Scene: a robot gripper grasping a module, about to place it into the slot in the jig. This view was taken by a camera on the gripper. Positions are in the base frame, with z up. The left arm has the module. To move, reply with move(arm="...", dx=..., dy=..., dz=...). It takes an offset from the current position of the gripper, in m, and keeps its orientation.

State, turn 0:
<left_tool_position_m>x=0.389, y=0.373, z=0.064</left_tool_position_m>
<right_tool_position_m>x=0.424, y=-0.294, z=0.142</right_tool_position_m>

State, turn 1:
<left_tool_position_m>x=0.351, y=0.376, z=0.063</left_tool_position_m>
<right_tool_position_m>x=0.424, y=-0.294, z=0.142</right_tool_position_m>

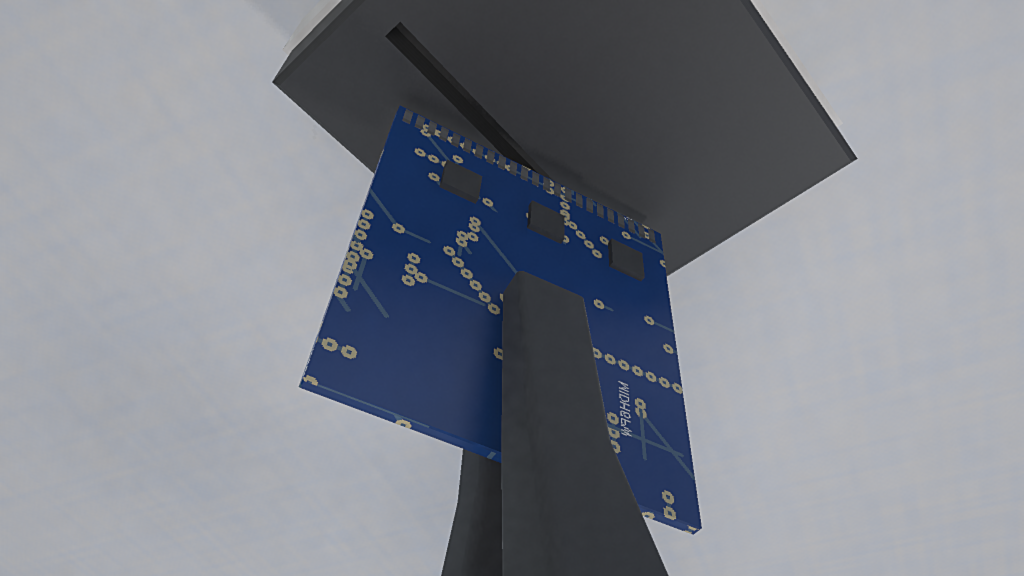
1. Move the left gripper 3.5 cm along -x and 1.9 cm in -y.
move(arm="left", dx=-0.035, dy=-0.019, dz=0.000)

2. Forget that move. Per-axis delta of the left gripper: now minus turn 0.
x=-0.038, y=0.003, z=-0.001
